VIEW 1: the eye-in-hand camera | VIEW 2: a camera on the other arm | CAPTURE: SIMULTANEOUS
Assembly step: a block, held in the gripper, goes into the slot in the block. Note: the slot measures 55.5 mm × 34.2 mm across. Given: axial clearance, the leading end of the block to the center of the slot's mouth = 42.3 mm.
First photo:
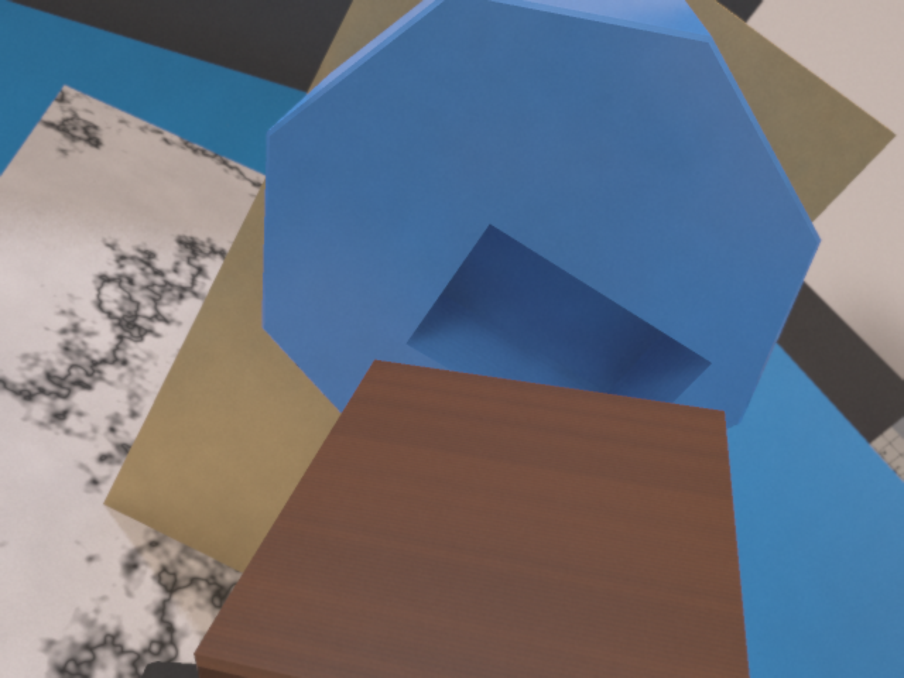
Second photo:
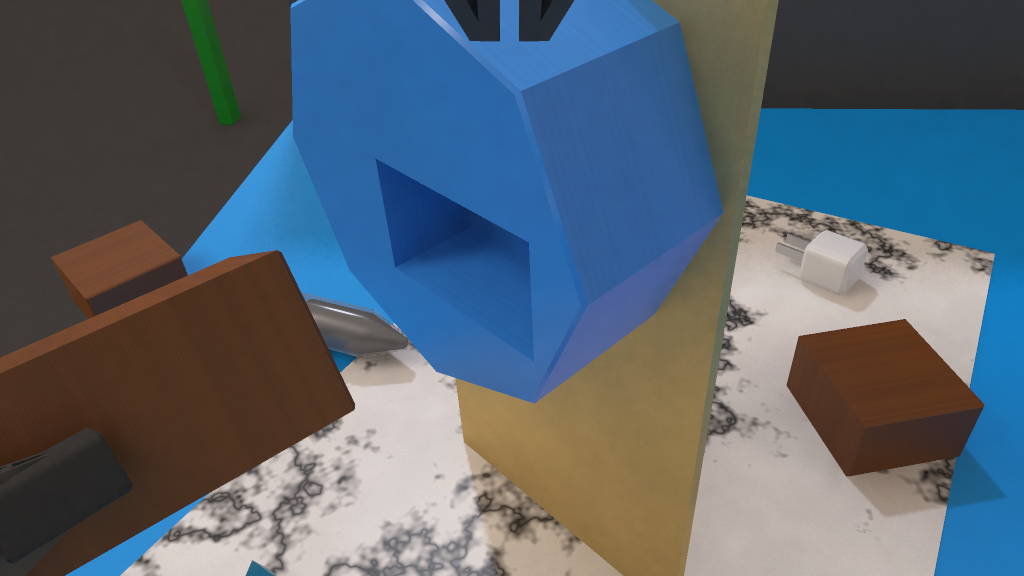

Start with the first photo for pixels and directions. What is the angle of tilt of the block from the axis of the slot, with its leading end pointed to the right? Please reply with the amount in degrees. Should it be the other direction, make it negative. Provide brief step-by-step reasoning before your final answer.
Leading end at (535, 464)
30 mm back along its center line: (502, 603)
If it were straight, that would be at (526, 609)
The difference has a component of 23.8 px to the left
At about 7.44 px/mm, that's 23.8 / 7.44 = 3.2 mm
Its rear end leans asin(3.2 / 30) = 6° that way, so its leading end points to the right
So: 6

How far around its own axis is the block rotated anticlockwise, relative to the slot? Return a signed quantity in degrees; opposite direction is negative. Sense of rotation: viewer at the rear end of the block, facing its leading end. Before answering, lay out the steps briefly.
Across its leading end, its midline runs from (383, 439) to (699, 492)
Matched to the slot, that would run from (402, 377) to (663, 548)
So it's rolled about 30° anticlockwise
So: 30

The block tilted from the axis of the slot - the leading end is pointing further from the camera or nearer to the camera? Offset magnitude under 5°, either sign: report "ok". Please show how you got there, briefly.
Leading end at (535, 464)
30 mm back along its center line: (502, 603)
If it were straight, that would be at (526, 609)
The difference has a component of 3.4 px nearer to the camera
At about 5.02 px/mm, that's 3.4 / 5.02 = 0.7 mm
Its rear end leans asin(0.7 / 30) = 1° that way, so its leading end points further from the camera
So: ok

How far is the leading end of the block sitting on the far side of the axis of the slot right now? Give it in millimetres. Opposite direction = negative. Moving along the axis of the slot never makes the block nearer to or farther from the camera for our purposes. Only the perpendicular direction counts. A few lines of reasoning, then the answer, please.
The first photo: leading end at (535, 464), slot at (555, 353)
The second photo: leading end at (287, 322), slot at (452, 256)
Let g be the gap along the axis, d the offset away from the first photo's camera, and s the offset to the right in the first photo
s ≈ -2.8 mm
In the first photo it looks 18.7 mm out along the axis: 0.53 g + 0.85 d + 0.01 s = 18.7
In the second photo it looks 38.2 mm out along the axis: 0.88 g + 0.07 d - 0.47 s = 38.2
Solving: g = 42.3 mm, d = -4.3 mm
So: -4.3
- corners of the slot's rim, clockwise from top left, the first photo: (489, 223), (711, 362), (611, 463), (405, 343)
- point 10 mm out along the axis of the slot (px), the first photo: (554, 379)
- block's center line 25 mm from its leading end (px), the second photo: (174, 378)
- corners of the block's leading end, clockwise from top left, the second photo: (234, 258), (281, 252), (355, 404), (291, 373)
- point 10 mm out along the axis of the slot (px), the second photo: (419, 274)
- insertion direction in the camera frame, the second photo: [0.73, -0.45, 0.52]
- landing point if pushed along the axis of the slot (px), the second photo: (438, 241)
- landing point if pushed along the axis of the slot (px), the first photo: (543, 334)
